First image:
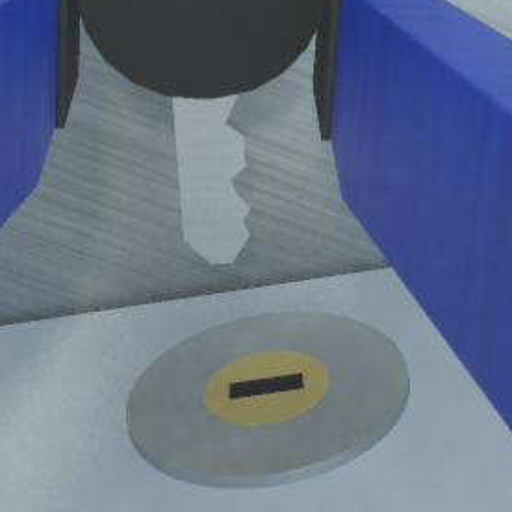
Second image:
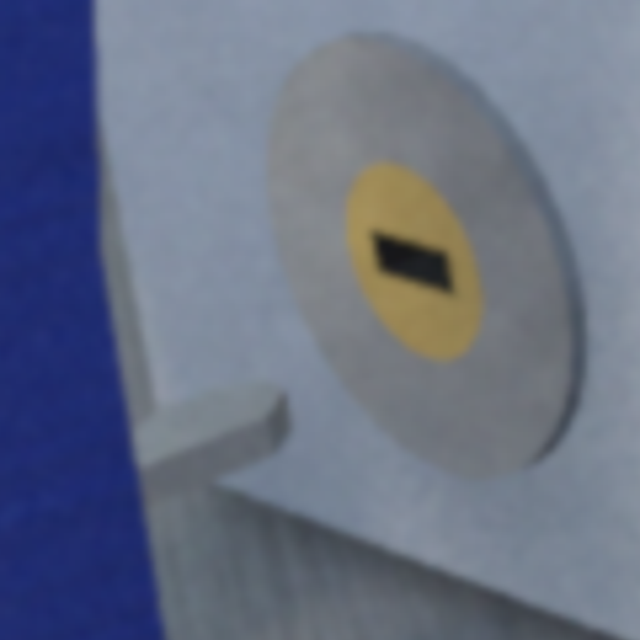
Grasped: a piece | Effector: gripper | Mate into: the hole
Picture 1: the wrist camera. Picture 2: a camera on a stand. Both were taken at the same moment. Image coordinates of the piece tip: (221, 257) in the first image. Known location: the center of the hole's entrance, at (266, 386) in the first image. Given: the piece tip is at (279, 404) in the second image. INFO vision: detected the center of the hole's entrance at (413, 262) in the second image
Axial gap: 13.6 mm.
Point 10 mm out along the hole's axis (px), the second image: (289, 315)
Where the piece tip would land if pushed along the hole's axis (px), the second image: (448, 328)
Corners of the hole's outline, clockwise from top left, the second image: (370, 228), (448, 251), (456, 296), (378, 272)
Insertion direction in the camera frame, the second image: [0.66, -0.33, 0.67]

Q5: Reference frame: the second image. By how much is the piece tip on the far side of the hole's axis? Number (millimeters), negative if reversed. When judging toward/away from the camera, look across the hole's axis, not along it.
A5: -0.6

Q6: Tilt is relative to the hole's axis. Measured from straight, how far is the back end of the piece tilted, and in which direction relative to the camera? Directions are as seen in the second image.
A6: 4.9°, away from the camera

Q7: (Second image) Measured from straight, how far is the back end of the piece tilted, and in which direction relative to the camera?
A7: 4.9°, away from the camera
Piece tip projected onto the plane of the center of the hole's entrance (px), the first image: (241, 368)
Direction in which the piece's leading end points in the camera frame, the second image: [0.73, -0.32, 0.60]

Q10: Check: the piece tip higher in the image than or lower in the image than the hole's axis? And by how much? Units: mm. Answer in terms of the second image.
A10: Lower, 4.8 mm
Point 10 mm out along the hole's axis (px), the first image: (252, 303)
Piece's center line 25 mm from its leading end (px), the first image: (205, 34)

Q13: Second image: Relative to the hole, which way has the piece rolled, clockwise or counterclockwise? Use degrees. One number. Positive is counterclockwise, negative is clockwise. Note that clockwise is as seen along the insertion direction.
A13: 0.0
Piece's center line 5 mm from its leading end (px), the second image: (209, 432)
